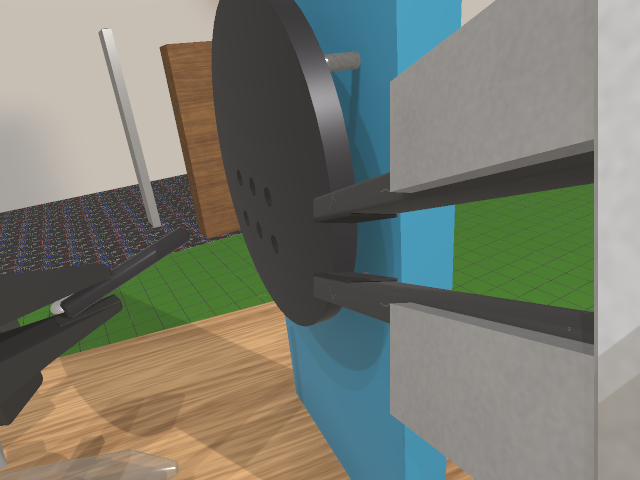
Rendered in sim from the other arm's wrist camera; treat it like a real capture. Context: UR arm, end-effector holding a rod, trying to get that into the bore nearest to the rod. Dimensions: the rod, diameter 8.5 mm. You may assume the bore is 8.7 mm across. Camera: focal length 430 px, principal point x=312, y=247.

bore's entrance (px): x=246, y=218
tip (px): x=186, y=232
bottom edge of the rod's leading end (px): x=189, y=237
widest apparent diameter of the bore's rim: 17 px
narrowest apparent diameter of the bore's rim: 4 px
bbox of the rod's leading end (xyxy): [182, 227, 190, 237]
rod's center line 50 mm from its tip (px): x=92, y=293
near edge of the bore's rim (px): x=248, y=217
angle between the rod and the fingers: 14 degrees
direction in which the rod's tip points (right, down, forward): [0.70, -0.55, 0.45]
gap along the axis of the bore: 30.6 mm
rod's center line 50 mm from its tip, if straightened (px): x=76, y=258
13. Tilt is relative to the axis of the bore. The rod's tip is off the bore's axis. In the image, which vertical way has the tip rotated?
Up
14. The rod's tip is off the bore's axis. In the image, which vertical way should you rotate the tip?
Down
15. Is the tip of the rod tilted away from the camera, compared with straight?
Yes
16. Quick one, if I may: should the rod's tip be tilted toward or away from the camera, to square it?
Toward
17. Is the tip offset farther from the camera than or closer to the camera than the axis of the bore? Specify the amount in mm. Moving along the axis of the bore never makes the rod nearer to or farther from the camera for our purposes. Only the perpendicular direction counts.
Can't tell exactly from this view: somewhere between 1.0 mm farther and 11.0 mm farther. I'd look again from closer, or from another side.
